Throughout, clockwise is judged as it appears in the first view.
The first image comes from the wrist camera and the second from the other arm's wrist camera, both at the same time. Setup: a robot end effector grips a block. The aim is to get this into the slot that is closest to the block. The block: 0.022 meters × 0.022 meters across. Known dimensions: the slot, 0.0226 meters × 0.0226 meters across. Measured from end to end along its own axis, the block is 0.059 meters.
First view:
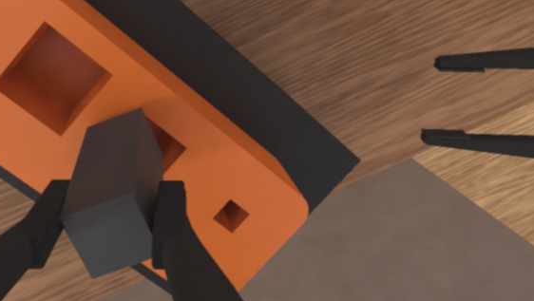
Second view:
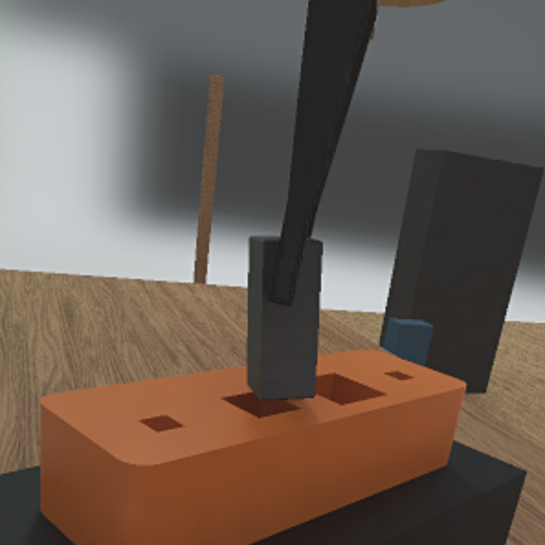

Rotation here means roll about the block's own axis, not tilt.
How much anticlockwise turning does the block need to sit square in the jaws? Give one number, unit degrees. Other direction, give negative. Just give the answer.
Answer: -21
